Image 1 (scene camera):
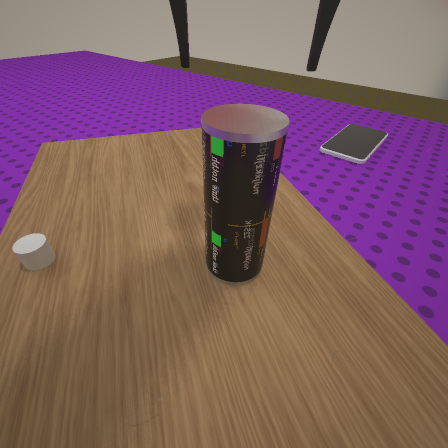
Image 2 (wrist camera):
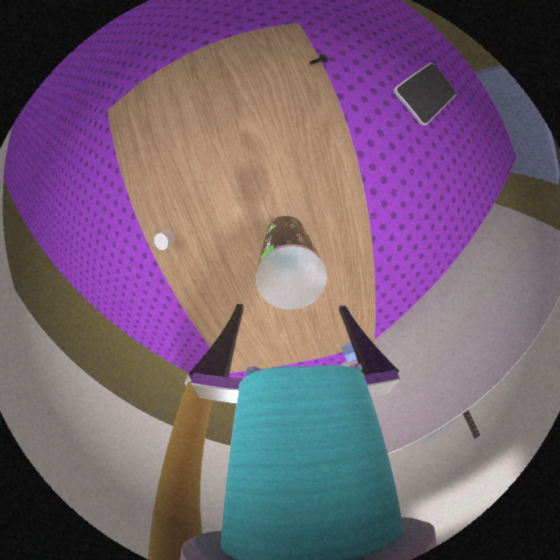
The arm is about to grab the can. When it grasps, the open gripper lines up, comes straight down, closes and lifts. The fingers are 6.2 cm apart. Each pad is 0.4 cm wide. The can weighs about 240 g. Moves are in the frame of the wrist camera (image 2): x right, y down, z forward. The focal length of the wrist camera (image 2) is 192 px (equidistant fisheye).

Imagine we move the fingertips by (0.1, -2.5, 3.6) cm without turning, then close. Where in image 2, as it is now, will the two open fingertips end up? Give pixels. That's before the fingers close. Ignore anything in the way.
(252, 269) and (327, 271)

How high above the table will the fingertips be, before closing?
11.6 cm

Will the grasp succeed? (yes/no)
yes
